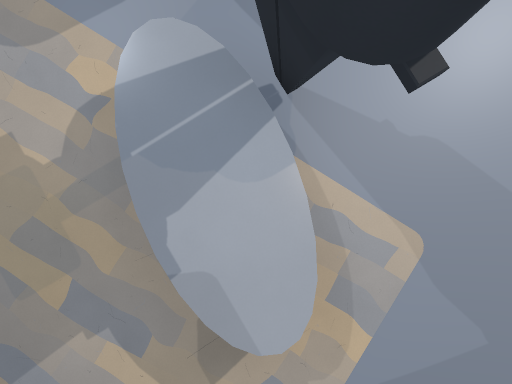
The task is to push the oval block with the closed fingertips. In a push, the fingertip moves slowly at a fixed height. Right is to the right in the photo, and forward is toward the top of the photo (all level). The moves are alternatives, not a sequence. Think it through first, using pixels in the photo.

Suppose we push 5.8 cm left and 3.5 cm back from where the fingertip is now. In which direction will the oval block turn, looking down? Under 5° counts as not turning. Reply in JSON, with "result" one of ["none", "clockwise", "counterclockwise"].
Center of mass: (219, 185)
Path: (286, 82) to (182, 143)
Looking along the push, its line passes 3.3 cm right of the center of mass.
Pushing on the right turns it counterclockwise.
Answer: {"result": "counterclockwise"}

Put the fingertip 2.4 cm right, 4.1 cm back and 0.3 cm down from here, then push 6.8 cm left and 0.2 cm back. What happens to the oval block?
Center of mass: (219, 185)
Path: (327, 156) to (207, 160)
Looking along the push, its line passes 1.6 cm right of the center of mass.
Pushing on the right turns it counterclockwise.
Answer: It slides, and turns counterclockwise by about 20° (seen from above).
